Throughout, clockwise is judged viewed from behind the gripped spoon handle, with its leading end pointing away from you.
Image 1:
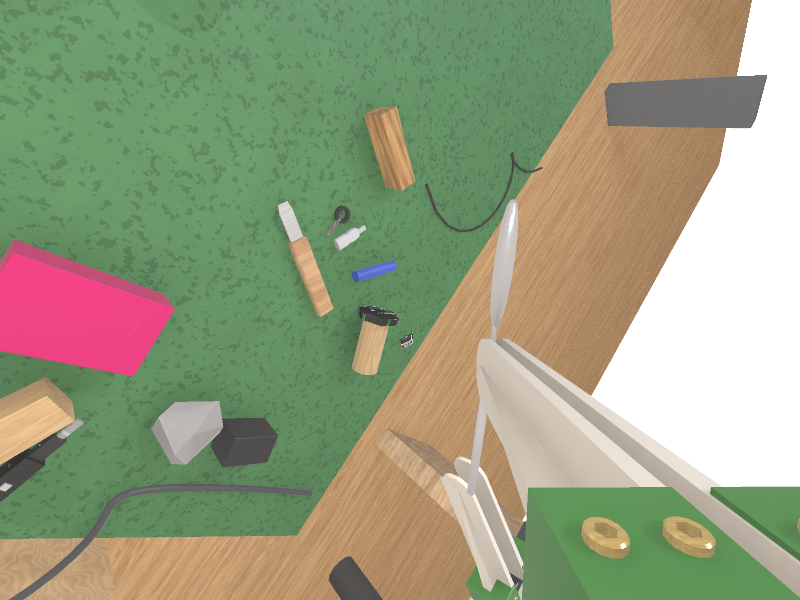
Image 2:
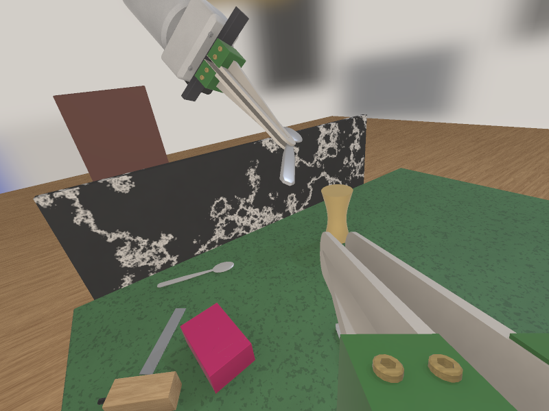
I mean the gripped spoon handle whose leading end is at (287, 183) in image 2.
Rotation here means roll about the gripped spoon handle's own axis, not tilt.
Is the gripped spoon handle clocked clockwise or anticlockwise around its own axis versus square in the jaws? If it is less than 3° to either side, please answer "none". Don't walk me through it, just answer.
clockwise

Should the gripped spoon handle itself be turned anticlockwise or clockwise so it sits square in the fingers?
anticlockwise
